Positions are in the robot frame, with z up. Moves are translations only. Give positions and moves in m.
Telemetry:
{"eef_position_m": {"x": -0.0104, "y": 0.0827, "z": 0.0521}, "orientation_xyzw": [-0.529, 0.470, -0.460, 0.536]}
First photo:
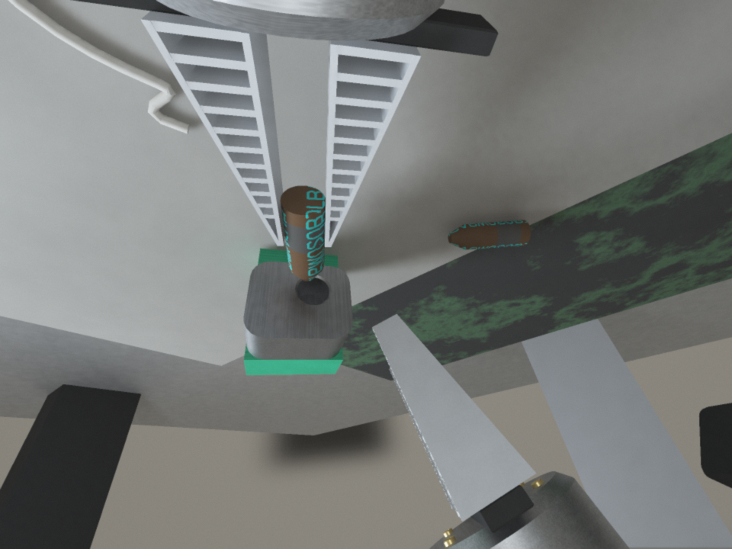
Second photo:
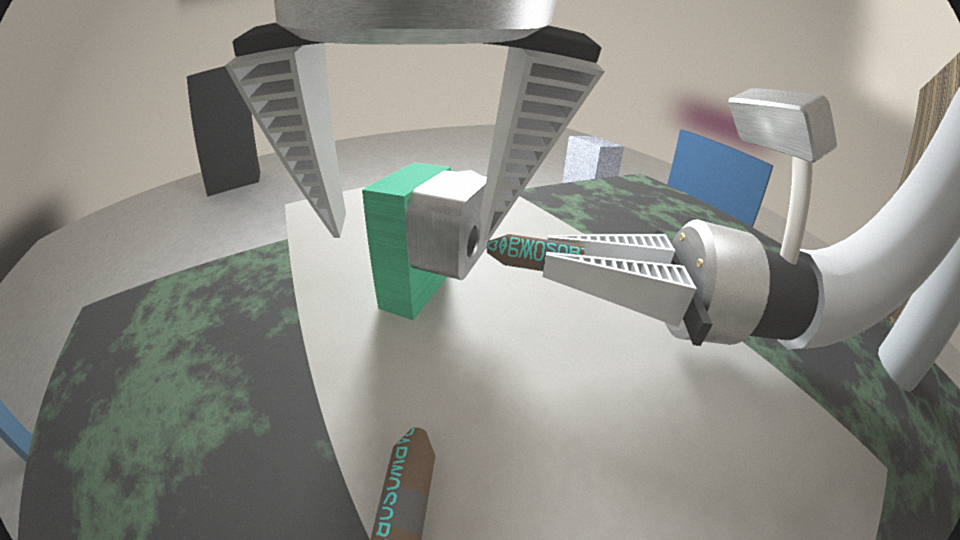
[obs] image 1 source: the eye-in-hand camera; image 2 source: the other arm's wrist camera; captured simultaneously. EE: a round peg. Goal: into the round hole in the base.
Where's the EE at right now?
{"x": -0.0104, "y": 0.0827, "z": 0.0521}
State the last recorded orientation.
[-0.529, 0.470, -0.460, 0.536]
